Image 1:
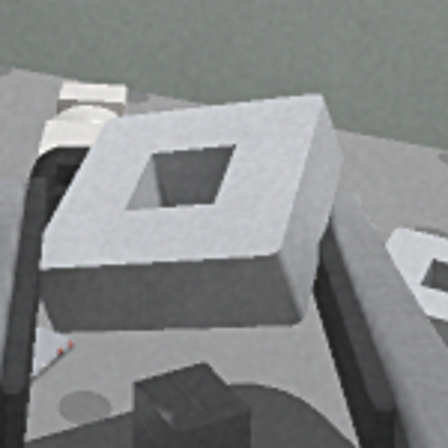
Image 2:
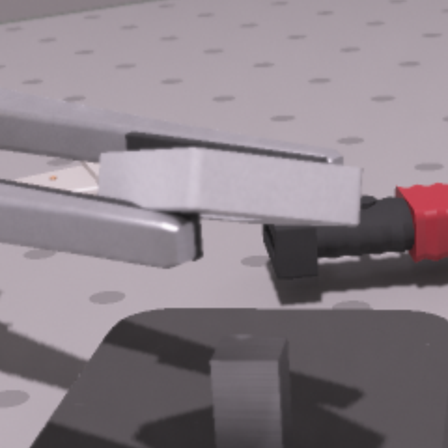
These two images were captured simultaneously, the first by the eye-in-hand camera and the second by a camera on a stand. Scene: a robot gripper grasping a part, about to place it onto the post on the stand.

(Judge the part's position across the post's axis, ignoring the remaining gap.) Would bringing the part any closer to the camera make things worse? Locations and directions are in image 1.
Yes
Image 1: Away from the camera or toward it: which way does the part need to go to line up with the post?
away
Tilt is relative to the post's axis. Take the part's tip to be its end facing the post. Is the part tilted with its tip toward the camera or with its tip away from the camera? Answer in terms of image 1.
It's tilted 8° with its tip away from the camera.
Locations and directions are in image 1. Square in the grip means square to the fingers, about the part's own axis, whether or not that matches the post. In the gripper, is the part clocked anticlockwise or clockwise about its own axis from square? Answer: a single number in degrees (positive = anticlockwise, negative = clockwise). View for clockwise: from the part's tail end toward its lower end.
-19
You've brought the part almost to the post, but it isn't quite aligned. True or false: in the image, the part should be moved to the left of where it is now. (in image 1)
True
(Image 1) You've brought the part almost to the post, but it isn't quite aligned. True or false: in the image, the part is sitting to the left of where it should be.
False
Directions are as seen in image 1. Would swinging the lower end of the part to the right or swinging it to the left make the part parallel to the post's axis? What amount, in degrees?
Left, 19°
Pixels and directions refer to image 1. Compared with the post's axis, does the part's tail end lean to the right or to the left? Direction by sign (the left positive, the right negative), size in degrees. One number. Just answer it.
19
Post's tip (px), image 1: [191, 395]
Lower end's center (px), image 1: [204, 240]
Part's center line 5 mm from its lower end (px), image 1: [190, 203]
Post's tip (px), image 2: [249, 348]
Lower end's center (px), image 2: [224, 217]
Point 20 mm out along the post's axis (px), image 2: [241, 222]
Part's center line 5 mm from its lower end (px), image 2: [227, 183]
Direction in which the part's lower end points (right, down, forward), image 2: [-0.08, 1.00, -0.02]
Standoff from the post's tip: 20.6 mm
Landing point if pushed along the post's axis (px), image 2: [233, 346]
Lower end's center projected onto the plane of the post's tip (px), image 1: [199, 409]
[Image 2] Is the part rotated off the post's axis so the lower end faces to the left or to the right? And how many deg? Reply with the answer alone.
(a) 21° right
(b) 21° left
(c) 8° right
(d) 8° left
d
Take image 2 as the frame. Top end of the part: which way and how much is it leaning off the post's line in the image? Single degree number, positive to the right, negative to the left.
8°
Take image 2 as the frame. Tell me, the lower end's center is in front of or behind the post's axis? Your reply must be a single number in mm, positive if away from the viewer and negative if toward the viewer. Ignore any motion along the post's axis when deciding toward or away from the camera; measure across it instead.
0.9
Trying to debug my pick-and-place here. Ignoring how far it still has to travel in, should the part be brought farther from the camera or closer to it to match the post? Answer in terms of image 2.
Closer
